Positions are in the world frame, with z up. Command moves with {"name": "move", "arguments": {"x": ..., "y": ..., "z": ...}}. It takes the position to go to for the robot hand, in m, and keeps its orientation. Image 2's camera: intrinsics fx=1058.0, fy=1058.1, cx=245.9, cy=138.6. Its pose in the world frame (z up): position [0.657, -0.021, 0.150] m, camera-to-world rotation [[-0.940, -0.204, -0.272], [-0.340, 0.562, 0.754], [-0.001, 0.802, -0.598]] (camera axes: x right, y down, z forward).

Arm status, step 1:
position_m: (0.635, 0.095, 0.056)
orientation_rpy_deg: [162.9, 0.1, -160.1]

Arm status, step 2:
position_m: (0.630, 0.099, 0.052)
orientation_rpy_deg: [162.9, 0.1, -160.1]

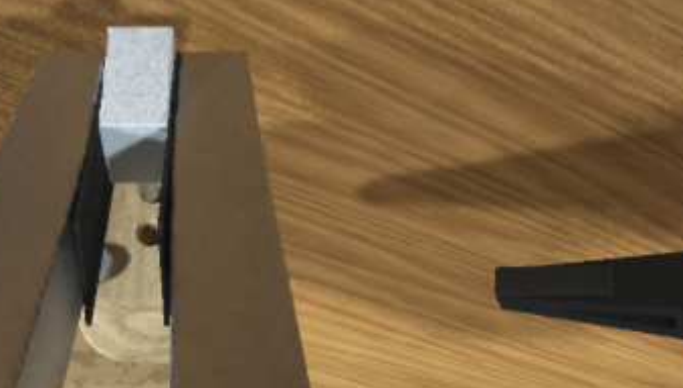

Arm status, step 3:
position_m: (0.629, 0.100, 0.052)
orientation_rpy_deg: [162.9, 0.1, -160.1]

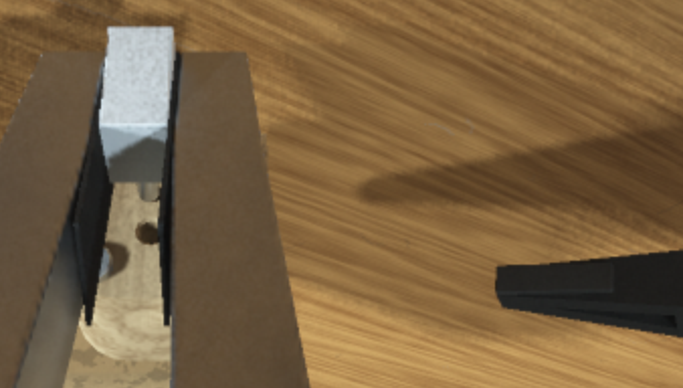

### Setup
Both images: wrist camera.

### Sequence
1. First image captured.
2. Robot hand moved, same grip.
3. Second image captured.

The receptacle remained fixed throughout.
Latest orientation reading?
[162.9, 0.1, -160.1]

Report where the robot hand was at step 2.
(0.630, 0.099, 0.052)

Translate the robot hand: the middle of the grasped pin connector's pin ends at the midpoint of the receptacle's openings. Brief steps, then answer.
Now at (0.629, 0.100, 0.052)
Move by (-0.003, 0.008, 0.002)
x: 0.629 - 0.003 = 0.626
y: 0.100 + 0.008 = 0.108
z: 0.052 + 0.002 = 0.054
Final answer: {"name": "move", "arguments": {"x": 0.626, "y": 0.108, "z": 0.054}}

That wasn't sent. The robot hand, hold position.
{"name": "move", "arguments": {"x": 0.629, "y": 0.100, "z": 0.052}}
